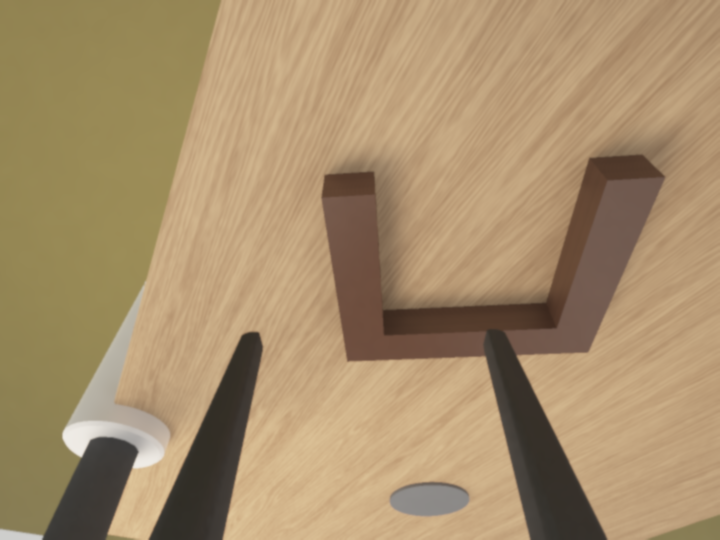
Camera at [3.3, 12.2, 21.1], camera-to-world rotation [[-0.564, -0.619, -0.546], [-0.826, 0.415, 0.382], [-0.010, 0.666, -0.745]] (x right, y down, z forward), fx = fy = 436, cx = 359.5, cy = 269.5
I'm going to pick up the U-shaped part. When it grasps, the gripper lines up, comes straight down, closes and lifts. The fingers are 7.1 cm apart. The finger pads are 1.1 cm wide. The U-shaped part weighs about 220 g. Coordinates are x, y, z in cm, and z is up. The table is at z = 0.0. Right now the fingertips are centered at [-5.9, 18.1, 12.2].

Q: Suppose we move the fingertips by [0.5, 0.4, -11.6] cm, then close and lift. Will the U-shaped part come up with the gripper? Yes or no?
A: No

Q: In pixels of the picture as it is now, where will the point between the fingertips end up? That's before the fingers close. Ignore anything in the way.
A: [357, 159]
